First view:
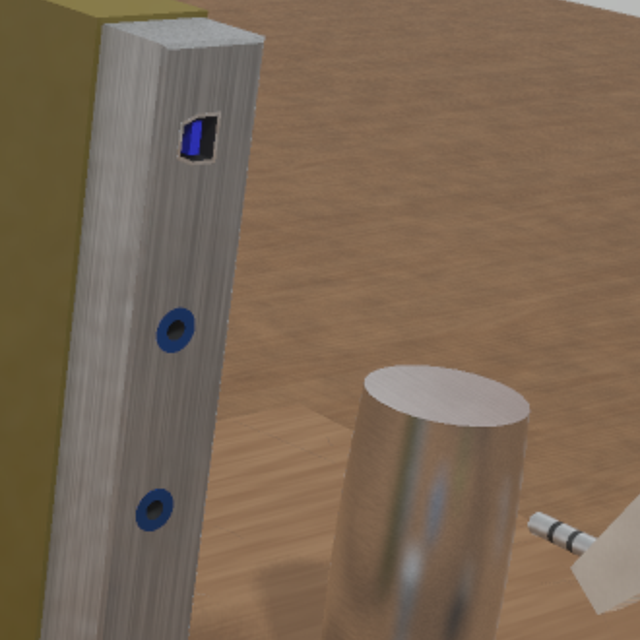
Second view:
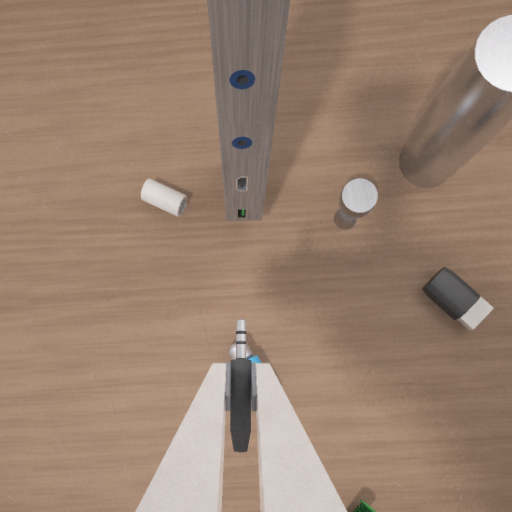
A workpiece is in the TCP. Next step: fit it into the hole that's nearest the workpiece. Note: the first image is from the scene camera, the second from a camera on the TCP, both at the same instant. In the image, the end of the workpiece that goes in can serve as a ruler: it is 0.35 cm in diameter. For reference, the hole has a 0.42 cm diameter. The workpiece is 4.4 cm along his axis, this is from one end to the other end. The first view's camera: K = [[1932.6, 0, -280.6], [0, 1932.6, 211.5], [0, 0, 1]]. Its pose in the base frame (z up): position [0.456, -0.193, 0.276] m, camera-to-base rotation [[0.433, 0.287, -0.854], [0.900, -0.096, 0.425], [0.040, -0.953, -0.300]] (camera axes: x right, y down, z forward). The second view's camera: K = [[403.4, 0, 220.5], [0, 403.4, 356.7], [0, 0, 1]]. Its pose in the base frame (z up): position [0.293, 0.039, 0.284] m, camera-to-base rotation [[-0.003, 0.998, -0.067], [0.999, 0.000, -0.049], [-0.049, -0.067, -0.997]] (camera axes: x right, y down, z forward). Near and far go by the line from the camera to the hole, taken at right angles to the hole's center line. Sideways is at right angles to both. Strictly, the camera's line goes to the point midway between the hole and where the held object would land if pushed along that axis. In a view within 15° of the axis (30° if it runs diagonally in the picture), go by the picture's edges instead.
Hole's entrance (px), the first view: [175, 330]
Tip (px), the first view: [533, 521]
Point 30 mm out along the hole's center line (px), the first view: [283, 387]
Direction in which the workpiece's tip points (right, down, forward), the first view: [-0.43, -0.24, 0.87]
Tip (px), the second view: [241, 319]
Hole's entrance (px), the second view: [242, 79]
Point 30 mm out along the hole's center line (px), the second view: [242, 160]
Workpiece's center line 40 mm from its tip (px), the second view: [240, 438]
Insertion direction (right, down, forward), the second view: [0.00, -1.00, 0.07]
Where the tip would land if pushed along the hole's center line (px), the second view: [241, 79]
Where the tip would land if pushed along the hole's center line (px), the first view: [174, 329]

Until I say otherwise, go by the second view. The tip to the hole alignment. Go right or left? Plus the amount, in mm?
Right, 0.4 mm

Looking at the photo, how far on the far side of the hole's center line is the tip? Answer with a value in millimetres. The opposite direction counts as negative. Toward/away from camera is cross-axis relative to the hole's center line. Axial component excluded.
-0.2

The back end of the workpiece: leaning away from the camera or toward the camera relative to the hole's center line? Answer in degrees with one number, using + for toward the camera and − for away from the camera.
2.9

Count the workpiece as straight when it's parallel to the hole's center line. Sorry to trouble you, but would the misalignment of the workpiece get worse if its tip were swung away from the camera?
Yes
